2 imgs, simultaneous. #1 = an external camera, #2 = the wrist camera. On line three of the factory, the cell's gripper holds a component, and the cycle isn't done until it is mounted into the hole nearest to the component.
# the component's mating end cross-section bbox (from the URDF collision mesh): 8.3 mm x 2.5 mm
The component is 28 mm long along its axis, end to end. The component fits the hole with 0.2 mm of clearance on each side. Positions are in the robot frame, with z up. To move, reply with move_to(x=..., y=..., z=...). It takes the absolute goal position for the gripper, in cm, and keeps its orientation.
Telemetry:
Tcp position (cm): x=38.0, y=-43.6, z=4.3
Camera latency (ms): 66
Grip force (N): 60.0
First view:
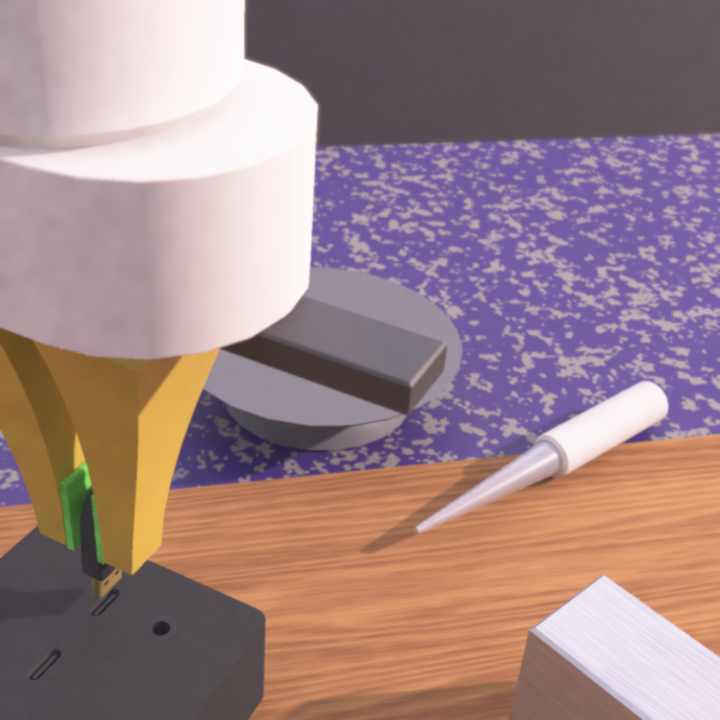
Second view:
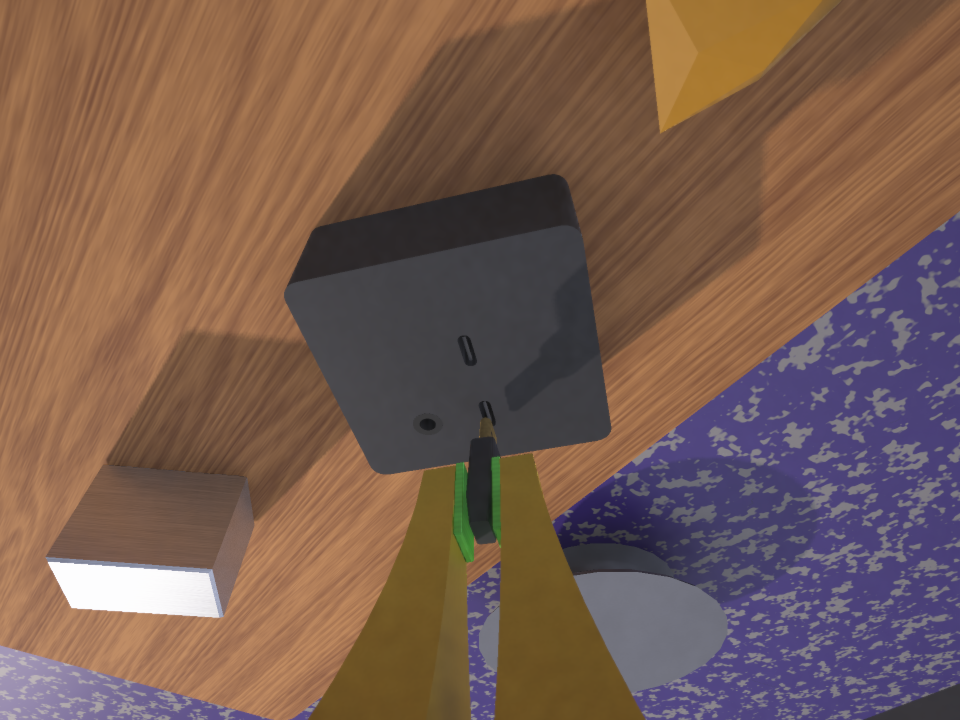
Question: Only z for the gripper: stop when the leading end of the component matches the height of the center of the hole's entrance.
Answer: move_to(x=38.0, y=-43.6, z=3.9)
